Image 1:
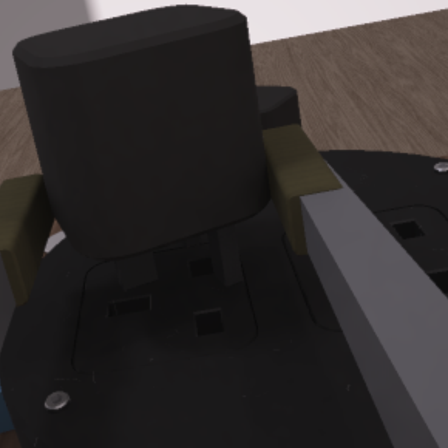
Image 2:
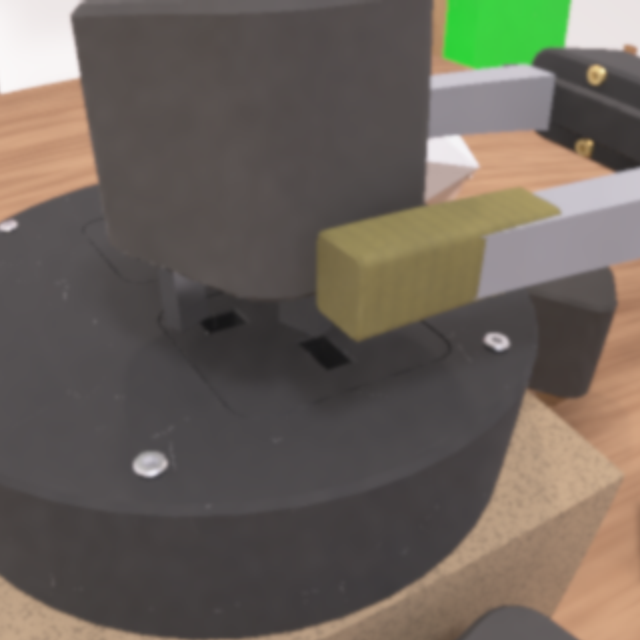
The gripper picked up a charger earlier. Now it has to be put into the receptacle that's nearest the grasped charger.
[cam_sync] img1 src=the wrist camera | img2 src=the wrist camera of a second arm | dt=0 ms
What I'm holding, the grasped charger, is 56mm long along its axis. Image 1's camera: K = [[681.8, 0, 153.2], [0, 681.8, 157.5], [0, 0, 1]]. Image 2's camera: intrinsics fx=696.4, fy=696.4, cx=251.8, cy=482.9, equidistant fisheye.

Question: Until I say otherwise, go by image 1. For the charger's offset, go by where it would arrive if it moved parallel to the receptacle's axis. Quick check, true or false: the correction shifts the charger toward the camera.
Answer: True

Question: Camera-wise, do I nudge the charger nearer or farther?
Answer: nearer

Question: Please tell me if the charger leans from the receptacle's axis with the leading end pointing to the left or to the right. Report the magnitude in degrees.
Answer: Left, 1°

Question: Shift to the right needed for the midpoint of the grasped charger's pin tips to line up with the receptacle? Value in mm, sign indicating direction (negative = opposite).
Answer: -3.0

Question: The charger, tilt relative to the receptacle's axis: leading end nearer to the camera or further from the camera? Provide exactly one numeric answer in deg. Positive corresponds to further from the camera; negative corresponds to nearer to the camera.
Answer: -3

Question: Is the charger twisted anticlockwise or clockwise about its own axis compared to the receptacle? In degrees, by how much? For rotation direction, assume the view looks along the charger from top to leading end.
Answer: Anticlockwise, 20°
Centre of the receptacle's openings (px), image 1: (162, 299)
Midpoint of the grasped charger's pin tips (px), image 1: (169, 272)
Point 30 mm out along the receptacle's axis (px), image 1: (133, 177)
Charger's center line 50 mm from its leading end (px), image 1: (127, 55)
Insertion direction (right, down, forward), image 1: [0.20, 0.91, 0.36]
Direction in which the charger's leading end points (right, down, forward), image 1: [0.18, 0.93, 0.32]
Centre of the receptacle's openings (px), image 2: (302, 329)
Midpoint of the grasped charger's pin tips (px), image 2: (271, 312)
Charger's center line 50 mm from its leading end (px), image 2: (253, 20)
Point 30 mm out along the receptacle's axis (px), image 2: (307, 168)
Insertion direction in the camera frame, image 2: [0.01, 0.70, 0.71]
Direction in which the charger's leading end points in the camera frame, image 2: [0.06, 0.70, 0.71]
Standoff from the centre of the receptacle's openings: 3.5 mm
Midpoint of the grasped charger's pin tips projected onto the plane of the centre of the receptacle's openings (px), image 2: (271, 329)
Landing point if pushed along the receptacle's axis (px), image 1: (172, 285)
